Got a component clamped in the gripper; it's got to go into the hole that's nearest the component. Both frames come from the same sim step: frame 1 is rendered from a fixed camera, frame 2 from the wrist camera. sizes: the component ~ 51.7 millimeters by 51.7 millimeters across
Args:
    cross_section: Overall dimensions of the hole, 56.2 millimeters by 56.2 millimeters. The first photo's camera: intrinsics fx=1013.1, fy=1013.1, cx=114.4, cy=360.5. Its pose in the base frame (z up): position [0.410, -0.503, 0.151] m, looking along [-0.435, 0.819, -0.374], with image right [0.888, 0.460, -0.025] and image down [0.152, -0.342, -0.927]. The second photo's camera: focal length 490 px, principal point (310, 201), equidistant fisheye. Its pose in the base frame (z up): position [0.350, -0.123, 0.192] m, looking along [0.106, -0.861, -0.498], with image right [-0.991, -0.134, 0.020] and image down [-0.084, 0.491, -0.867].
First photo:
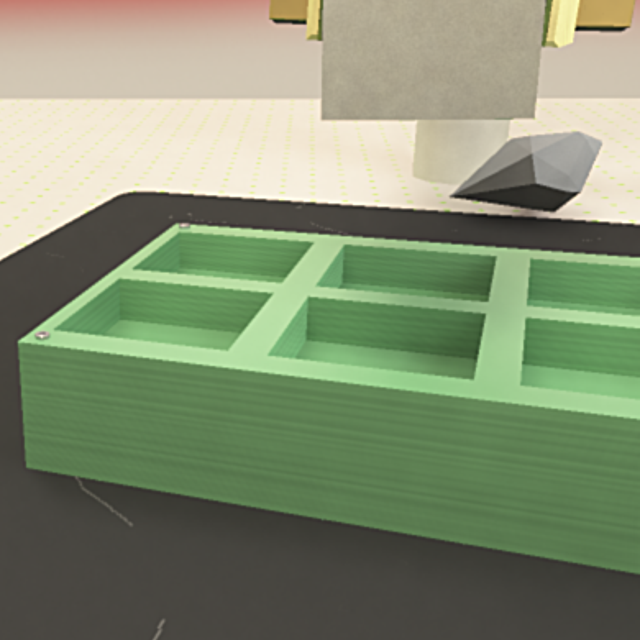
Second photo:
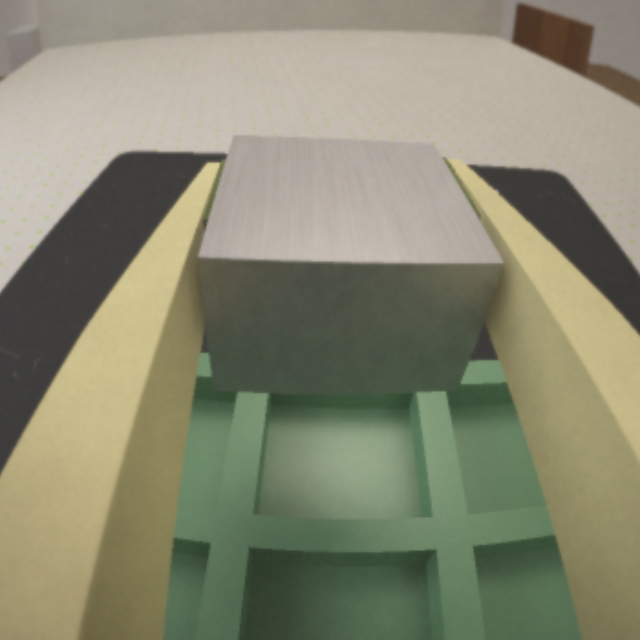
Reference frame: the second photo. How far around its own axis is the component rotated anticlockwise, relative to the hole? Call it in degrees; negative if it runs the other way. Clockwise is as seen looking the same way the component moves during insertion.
4
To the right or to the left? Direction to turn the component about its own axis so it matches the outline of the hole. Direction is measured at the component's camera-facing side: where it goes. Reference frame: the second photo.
left
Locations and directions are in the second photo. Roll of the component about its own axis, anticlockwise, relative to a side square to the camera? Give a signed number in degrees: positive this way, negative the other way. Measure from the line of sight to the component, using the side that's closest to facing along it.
8
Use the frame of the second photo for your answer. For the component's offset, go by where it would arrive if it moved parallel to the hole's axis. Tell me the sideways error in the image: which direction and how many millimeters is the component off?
Left, 7.2 mm
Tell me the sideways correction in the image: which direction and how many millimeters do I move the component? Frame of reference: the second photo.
Right, 7.2 mm
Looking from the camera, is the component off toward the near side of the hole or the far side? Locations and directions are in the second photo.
Near side
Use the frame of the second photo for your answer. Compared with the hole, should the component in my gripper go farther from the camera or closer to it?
It should go farther from the camera.
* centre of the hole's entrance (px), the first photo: (381, 333)
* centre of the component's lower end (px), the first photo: (428, 105)
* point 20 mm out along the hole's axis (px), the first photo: (386, 269)
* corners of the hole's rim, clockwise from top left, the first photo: (308, 296), (486, 313), (473, 380), (266, 355)
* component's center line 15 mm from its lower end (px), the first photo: (431, 48)
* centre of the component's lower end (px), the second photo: (331, 311)
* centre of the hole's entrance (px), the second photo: (343, 446)
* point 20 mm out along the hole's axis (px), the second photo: (348, 413)
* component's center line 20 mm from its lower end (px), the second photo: (338, 244)
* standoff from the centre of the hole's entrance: 66.8 mm
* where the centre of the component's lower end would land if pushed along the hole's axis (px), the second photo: (321, 451)
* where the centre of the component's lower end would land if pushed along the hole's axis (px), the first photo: (408, 333)
